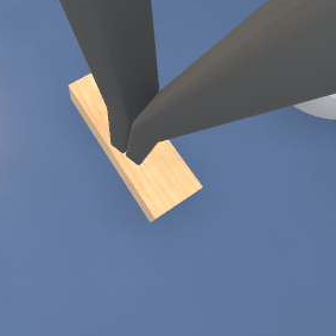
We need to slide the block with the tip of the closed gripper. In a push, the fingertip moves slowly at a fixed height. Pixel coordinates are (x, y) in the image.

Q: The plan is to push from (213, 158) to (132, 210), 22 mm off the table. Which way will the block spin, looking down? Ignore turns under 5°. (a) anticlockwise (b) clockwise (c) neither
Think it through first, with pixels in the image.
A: In the image, it goes mostly left.
The center of mass is at (130, 138).
The push's line passes below the center of mass.
Pushing left, below the center of mass, turns it clockwise.
Answer: b
